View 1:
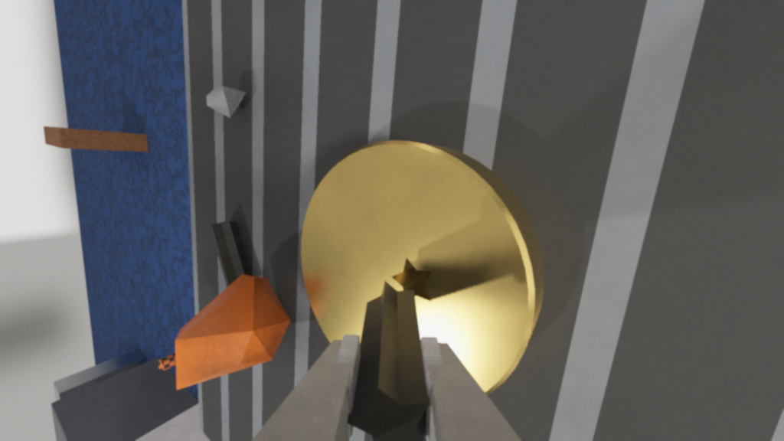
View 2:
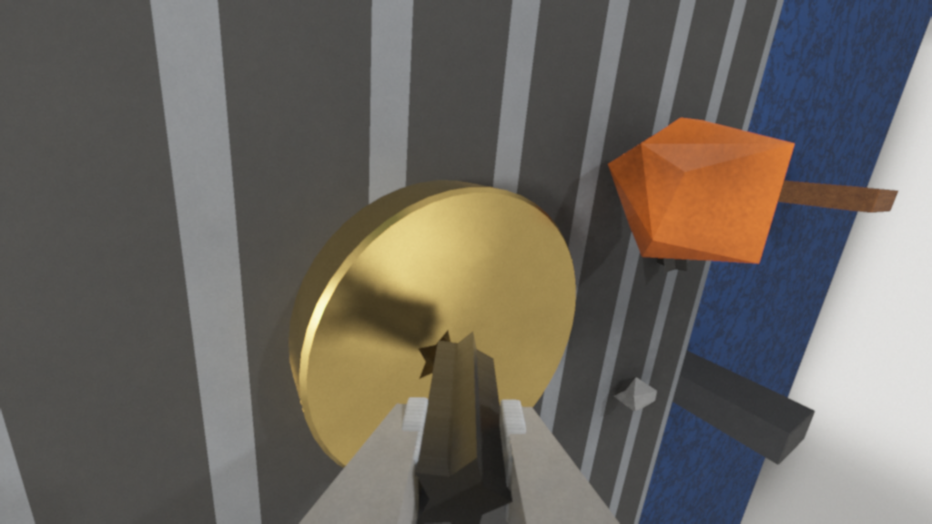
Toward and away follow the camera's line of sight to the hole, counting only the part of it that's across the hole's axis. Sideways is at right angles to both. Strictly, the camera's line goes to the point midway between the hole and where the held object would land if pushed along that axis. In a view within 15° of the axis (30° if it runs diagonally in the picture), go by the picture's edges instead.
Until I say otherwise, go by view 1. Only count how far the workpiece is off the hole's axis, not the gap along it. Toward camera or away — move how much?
5.4 mm toward the camera.
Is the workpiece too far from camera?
Yes
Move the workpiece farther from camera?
No
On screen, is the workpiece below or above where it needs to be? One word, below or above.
below
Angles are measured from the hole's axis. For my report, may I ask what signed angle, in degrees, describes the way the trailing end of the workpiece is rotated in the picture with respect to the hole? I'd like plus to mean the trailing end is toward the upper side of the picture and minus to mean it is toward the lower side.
-24°
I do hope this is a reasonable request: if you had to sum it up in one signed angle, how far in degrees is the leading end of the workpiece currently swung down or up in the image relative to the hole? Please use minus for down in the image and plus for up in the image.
+24°
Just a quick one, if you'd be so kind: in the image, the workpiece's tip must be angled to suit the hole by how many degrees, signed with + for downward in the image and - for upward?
+24°
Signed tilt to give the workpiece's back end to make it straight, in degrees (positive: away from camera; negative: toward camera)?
+24°
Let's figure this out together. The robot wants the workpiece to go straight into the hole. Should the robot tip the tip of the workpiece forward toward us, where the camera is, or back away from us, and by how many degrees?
Forward toward us, 24 degrees.
